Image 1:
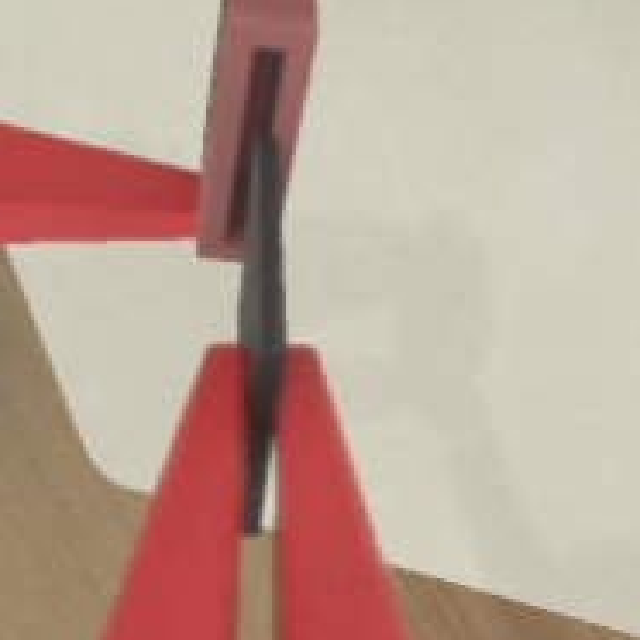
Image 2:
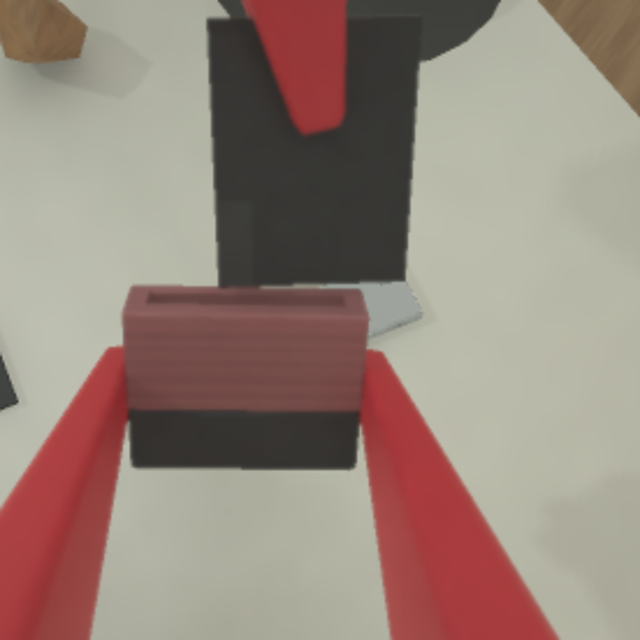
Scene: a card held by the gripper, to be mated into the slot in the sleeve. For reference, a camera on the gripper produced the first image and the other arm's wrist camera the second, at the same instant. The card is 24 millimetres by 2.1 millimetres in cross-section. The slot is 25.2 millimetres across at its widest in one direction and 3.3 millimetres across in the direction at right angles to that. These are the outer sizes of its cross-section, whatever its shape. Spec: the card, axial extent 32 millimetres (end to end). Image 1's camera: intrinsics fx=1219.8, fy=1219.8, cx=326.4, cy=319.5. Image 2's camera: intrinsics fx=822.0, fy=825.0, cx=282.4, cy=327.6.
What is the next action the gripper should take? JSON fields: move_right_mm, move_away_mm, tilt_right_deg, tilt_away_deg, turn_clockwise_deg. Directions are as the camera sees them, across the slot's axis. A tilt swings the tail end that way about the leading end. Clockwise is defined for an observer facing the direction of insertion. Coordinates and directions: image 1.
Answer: {"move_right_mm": -0.5, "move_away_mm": -8.5, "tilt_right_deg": -1, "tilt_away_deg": 2, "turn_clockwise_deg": 2}
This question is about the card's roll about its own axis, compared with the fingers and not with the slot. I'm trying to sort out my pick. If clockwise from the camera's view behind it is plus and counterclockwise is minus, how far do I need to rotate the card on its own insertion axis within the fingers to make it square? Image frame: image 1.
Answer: -4.7°
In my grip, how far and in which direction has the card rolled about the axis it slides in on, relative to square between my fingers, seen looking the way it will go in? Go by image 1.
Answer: 4.7° clockwise
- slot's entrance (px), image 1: [252, 153]
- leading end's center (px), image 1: [256, 228]
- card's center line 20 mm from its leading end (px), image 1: [258, 357]
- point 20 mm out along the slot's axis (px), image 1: [250, 283]
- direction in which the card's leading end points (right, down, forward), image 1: [-0.06, -0.67, 0.74]
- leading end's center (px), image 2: [311, 282]
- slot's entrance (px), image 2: [246, 299]
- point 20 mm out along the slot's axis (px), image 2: [248, 143]
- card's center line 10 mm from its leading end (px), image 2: [312, 207]
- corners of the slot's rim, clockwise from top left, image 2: [148, 292], [343, 295], [346, 306], [145, 303]
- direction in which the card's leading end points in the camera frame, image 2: [0.01, 0.90, 0.44]
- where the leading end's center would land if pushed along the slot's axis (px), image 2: [311, 295]
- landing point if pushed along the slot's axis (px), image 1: [256, 217]
